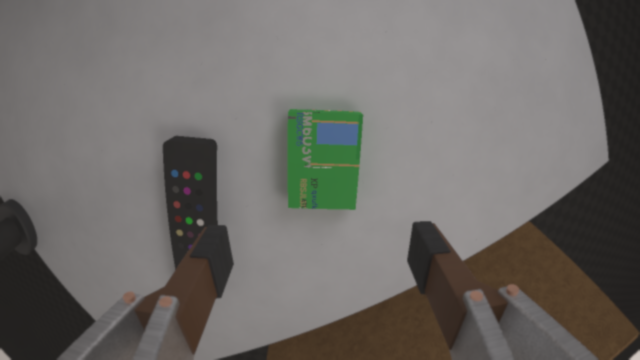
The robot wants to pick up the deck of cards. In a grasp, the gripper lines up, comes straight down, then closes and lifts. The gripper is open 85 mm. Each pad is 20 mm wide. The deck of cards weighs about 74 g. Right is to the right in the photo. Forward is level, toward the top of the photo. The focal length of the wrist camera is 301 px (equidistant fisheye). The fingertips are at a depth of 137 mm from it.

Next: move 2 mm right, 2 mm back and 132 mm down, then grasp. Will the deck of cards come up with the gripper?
Yes

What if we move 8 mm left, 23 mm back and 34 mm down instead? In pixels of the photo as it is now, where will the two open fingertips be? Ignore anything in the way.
(236, 245) and (376, 243)

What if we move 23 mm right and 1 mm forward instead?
(278, 245) and (453, 238)

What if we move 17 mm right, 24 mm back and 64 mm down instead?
(282, 223) and (404, 220)

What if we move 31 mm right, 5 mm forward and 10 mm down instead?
(296, 228) and (460, 221)
